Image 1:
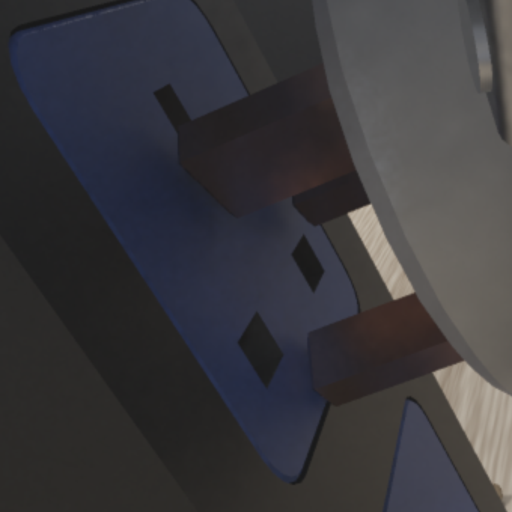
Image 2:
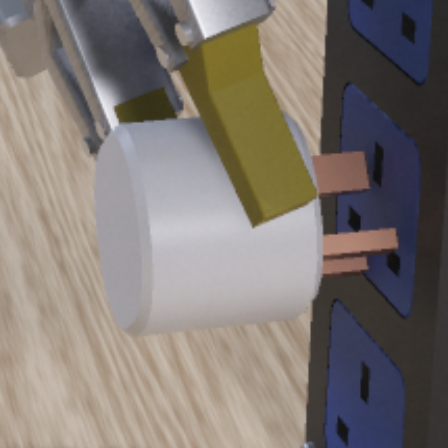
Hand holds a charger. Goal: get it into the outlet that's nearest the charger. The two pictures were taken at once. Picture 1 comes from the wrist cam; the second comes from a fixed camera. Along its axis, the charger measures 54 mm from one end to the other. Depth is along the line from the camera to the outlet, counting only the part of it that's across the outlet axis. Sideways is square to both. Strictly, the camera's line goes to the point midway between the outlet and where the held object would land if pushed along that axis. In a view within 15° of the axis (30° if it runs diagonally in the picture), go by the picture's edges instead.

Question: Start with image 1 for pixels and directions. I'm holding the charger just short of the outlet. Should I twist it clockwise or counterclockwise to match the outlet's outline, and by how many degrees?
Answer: Clockwise, 35.0 degrees.

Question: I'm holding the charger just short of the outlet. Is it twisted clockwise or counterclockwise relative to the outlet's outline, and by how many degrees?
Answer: Counterclockwise, 35.0 degrees.

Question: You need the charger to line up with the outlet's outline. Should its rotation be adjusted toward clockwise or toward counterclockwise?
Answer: It should be adjusted toward clockwise.

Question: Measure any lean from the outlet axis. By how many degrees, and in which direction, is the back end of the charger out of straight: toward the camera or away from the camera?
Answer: 2.5°, toward the camera

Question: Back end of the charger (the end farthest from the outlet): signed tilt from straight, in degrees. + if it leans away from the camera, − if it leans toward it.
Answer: -2.5°

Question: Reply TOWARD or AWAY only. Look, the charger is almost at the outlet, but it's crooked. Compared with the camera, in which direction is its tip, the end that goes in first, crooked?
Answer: AWAY

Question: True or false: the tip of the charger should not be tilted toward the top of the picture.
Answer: True

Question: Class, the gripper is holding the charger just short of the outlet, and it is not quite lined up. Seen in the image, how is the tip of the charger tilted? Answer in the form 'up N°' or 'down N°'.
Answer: up 2.0°

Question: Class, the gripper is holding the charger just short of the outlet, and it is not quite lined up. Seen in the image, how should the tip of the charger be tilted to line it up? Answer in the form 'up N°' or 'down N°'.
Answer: down 2.0°

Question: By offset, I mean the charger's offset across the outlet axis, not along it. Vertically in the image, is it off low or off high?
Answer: Low

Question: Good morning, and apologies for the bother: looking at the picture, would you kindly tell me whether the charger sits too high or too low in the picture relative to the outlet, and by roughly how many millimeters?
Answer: Too low, by 1.8 mm
